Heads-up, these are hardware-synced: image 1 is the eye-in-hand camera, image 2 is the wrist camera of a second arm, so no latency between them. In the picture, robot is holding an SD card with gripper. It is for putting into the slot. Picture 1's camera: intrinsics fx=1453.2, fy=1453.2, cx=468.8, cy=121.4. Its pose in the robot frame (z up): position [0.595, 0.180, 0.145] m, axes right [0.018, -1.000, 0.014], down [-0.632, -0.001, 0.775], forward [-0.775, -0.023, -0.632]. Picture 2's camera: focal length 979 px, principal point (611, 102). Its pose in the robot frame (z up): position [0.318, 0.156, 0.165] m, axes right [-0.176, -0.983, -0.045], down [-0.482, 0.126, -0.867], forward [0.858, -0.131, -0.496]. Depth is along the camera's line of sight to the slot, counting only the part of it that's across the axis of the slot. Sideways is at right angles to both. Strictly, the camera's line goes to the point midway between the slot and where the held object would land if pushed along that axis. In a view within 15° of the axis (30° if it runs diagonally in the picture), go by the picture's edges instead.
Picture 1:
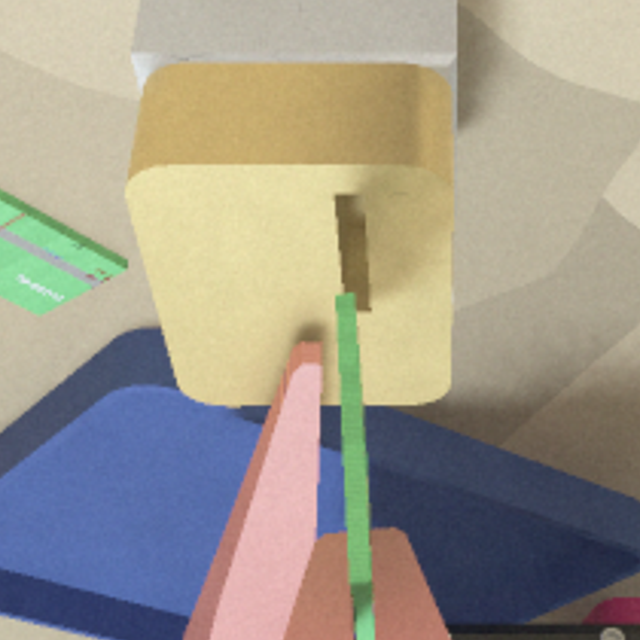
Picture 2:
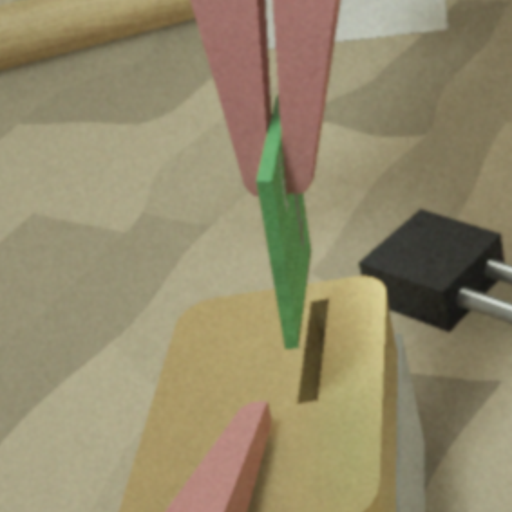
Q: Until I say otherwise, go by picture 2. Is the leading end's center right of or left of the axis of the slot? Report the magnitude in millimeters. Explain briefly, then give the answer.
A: Leading end at (299, 298), slot at (314, 347)
Gap along the axis ≈ 11.9 mm
Pushed straight in, it lands at (313, 351)
Its miss has a component of 1.7 px left
Scale that way ≈ 6.22 px/mm
Offset = 1.7 / 6.22 = 0.3 mm
So: Left, 0.3 mm
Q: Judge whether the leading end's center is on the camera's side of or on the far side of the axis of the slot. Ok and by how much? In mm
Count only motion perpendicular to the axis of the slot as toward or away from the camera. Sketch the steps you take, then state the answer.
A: Picture 2: leading end at (299, 298), slot at (314, 347)
Picture 1: leading end at (349, 347), slot at (353, 255)
Let g be the gap along the axis, d the offset away from picture 2's camera, and s the offset to the right in picture 2
s ≈ -0.3 mm
In picture 2 it looks 8.4 mm out along the axis: 0.76 g + 0.65 d = 8.4
In picture 1 it looks 10.4 mm out along the axis: 0.83 g - 0.53 d - 0.17 s = 10.4
Solving: g = 11.9 mm, d = -0.9 mm
So: Camera's side, 0.9 mm
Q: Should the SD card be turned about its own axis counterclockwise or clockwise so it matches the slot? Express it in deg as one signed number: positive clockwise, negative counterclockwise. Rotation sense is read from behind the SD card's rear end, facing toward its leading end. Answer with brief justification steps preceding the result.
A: Across its leading end, its midline runs from (292, 298) to (305, 297)
Matched to the slot, that would run from (292, 298) to (305, 297)
So it's rolled about 0°
So: 0
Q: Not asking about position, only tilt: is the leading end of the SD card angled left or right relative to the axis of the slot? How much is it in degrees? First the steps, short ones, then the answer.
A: Leading end at (299, 298)
30 mm back along its center line: (275, 145)
If it were straight, that would be at (258, 144)
The difference has a component of 16.5 px right
At about 7.1 px/mm, that's 16.5 / 7.1 = 2.3 mm
Its rear end leans asin(2.3 / 30) = 4° that way, so its leading end points left
So: Left, 4°
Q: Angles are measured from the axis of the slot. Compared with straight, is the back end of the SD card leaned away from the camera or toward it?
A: Toward the camera
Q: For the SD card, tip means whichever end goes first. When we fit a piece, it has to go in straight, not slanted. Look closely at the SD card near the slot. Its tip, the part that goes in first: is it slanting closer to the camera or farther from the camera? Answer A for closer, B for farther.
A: B
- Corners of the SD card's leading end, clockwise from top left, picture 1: (335, 293), (354, 291), (363, 395), (345, 396)
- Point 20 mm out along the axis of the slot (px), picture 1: (347, 406)
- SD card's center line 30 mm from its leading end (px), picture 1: (364, 606)
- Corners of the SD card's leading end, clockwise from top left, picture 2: (299, 252), (311, 251), (299, 349), (284, 350)
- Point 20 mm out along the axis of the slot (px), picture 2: (289, 256)
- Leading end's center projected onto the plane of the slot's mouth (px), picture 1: (353, 260)
